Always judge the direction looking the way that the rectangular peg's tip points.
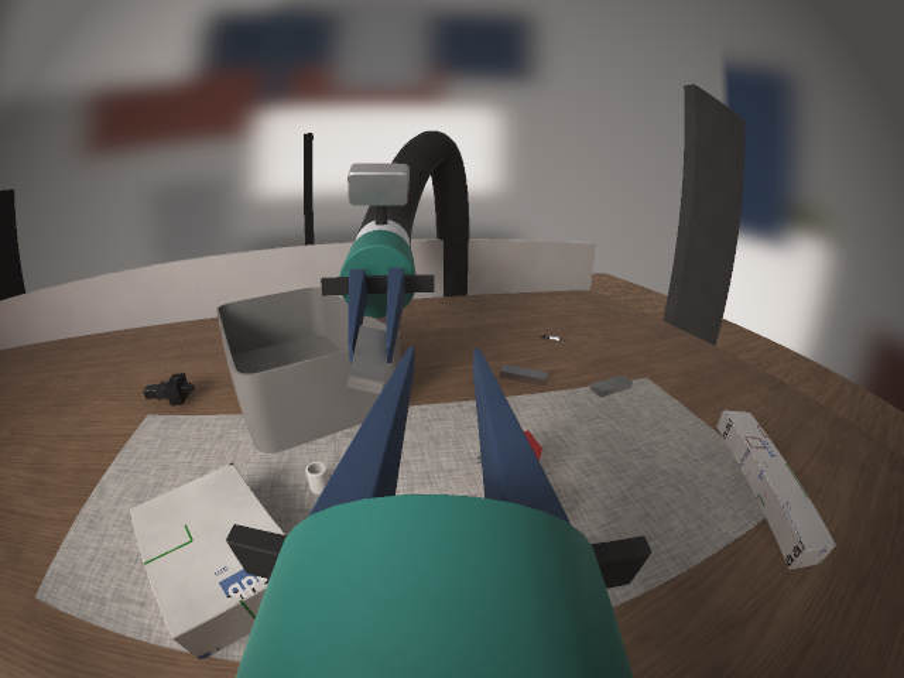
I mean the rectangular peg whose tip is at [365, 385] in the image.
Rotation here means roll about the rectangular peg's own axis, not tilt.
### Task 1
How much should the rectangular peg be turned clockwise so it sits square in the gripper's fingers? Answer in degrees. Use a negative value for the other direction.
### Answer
16
